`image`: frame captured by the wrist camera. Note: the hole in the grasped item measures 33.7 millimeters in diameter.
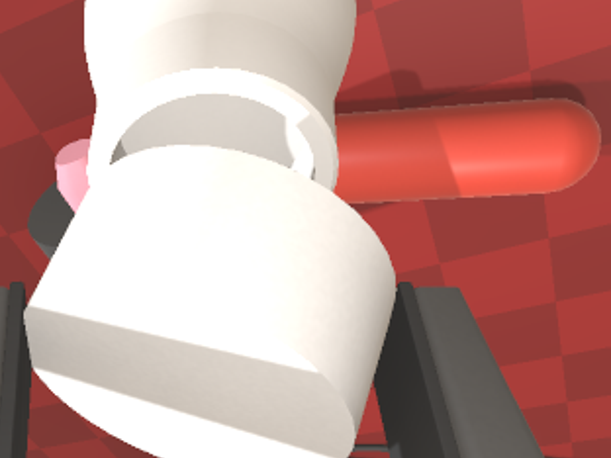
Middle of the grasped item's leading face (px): x=230, y=266
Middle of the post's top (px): x=210, y=181
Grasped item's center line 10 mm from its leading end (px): x=202, y=334
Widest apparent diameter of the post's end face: 241 px
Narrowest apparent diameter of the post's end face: 186 px
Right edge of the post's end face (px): x=332, y=181
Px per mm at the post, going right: 7.8
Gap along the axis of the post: 16 mm
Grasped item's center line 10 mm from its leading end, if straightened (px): x=229, y=332
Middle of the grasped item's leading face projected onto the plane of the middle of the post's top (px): x=232, y=174
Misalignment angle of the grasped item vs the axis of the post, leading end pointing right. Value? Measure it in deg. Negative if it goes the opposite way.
17
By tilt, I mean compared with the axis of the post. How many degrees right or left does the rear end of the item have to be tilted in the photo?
17° right.
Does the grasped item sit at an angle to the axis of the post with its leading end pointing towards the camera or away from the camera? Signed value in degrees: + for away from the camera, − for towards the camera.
-6
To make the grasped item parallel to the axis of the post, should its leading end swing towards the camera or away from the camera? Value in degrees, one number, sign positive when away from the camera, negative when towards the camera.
6
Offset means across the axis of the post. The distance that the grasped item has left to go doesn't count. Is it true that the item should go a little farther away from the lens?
Yes
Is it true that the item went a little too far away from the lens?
No
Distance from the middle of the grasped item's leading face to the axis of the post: 3 mm
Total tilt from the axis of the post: 18°
